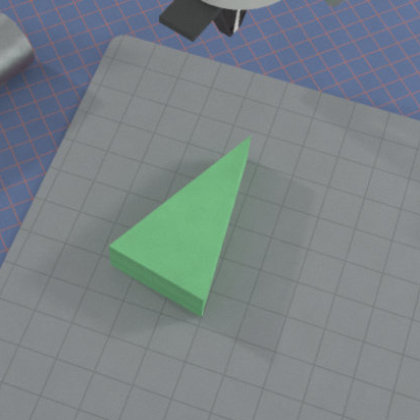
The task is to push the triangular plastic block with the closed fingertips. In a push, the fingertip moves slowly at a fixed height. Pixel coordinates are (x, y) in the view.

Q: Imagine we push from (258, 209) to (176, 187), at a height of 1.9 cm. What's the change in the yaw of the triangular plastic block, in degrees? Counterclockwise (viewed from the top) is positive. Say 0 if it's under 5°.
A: 42
